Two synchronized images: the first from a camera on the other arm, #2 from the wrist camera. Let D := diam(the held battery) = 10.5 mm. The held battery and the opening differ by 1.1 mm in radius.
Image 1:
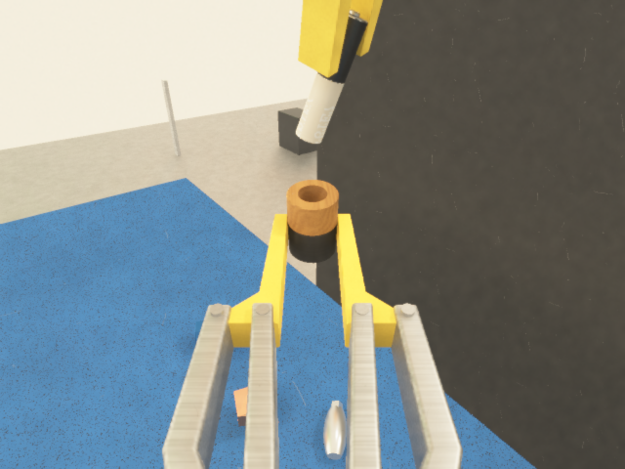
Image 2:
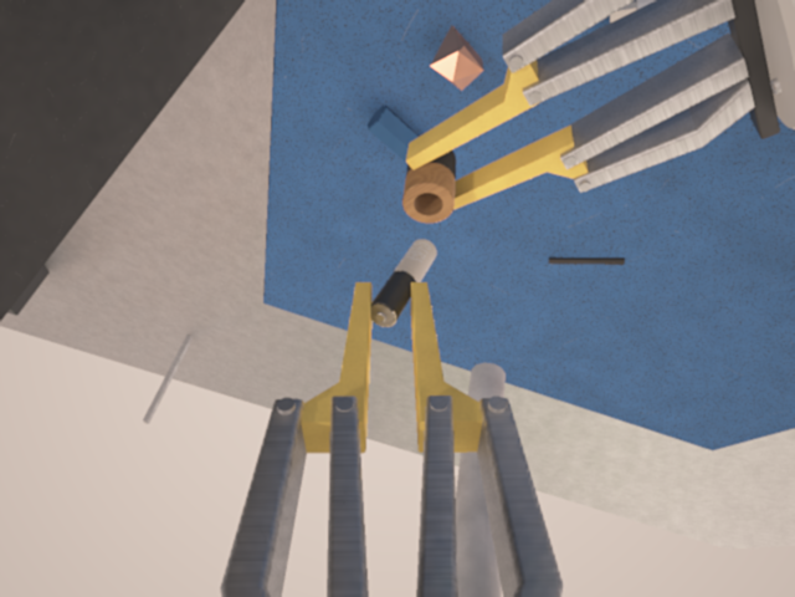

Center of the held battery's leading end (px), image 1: (308, 137)
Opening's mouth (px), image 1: (312, 193)
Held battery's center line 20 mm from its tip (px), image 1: (327, 87)
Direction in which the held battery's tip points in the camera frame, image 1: [-0.34, 0.77, 0.54]
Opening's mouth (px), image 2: (428, 204)
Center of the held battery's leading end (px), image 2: (424, 250)
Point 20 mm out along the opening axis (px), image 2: (425, 237)
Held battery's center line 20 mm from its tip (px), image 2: (406, 277)
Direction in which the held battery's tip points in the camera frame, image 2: [0.37, -0.57, 0.73]
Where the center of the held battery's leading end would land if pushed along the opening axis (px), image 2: (428, 208)
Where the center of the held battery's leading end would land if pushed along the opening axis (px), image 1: (308, 191)
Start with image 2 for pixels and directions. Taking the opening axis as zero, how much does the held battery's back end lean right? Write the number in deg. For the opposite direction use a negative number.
-16
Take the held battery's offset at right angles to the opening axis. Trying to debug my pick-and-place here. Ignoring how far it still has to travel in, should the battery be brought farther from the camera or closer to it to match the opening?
Closer
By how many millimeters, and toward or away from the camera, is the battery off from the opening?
2.1 mm away from the camera.
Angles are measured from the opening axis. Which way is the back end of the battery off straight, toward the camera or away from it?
Toward the camera, by 13°.
